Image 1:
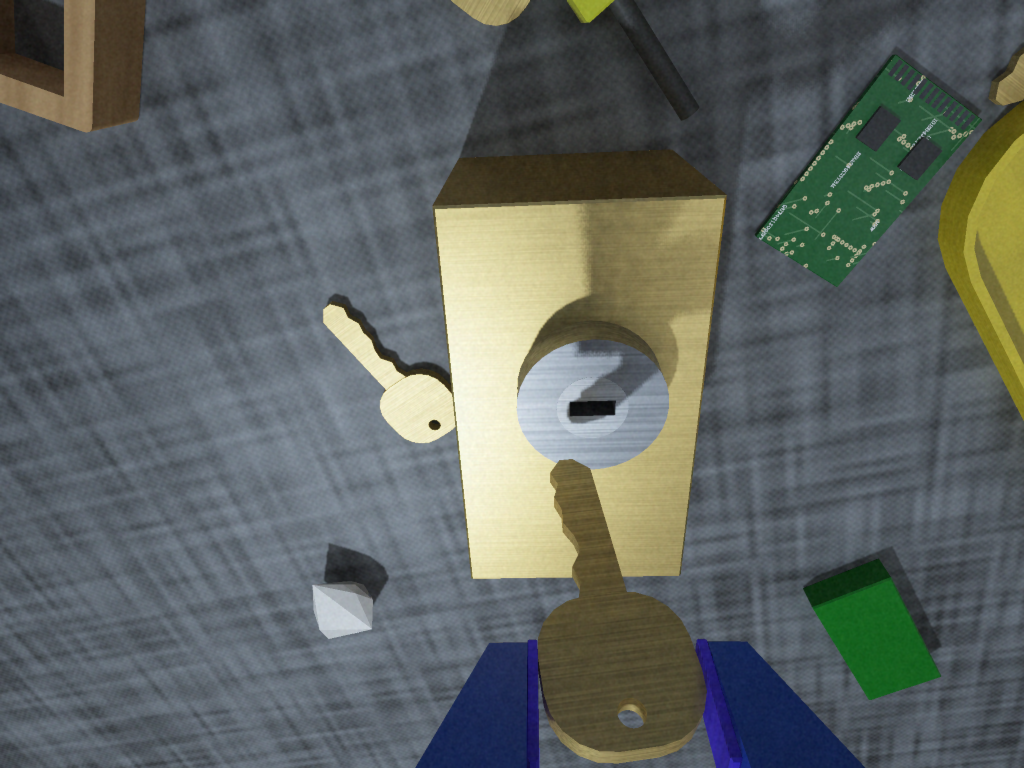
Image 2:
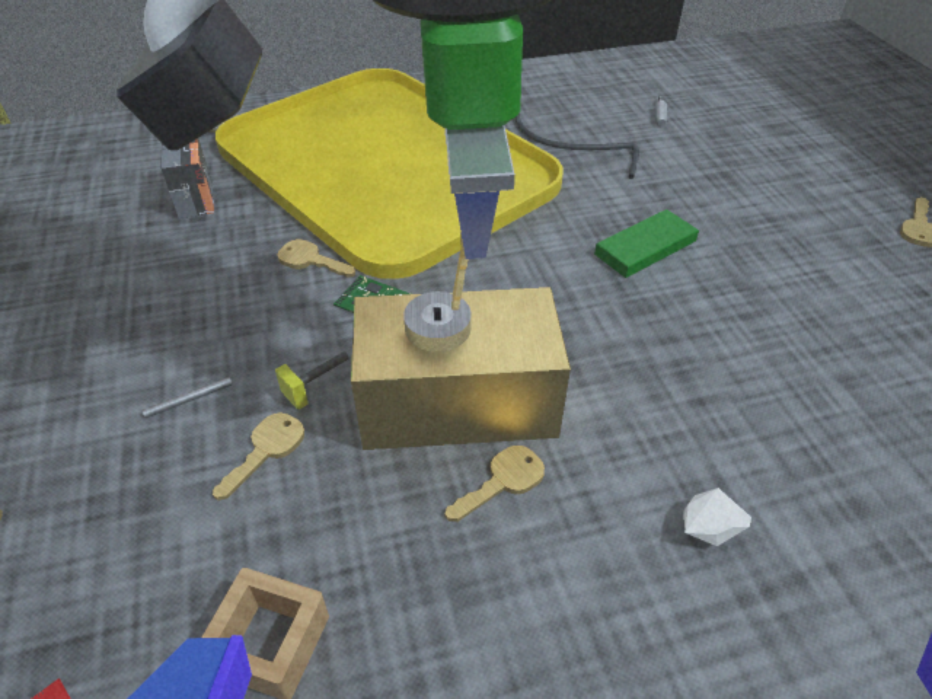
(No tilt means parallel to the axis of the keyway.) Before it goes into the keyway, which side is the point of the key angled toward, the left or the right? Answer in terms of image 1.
It's angled toward the left.
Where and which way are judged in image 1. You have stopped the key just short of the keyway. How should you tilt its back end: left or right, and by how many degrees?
Left, 7°
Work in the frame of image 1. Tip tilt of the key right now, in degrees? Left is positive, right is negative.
+7°
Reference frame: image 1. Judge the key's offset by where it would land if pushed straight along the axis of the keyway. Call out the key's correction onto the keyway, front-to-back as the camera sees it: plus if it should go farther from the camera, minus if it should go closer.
-7 mm
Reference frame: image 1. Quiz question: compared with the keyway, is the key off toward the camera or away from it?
Away from it
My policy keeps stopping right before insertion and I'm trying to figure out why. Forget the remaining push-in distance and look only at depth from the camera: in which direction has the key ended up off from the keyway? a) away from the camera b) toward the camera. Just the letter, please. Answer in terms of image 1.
a
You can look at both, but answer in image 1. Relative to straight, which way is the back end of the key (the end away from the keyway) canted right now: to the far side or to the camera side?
Far side
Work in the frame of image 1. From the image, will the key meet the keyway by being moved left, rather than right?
No
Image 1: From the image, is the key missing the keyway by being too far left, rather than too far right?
Yes
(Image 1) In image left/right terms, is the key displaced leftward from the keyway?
Yes
